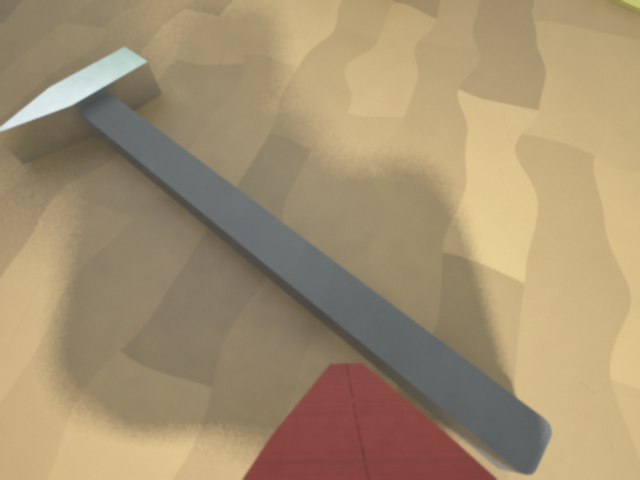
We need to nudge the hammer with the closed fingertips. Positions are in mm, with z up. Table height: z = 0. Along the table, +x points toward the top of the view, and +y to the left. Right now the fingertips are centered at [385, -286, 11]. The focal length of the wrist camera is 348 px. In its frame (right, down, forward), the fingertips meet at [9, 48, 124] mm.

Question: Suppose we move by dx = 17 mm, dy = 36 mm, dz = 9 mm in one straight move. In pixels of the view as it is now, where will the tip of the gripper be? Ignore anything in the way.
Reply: [243, 320]

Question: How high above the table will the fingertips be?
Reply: 20 mm

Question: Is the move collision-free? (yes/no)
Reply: yes

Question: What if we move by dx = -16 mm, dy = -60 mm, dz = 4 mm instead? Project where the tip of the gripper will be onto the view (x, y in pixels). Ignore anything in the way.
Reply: [533, 425]
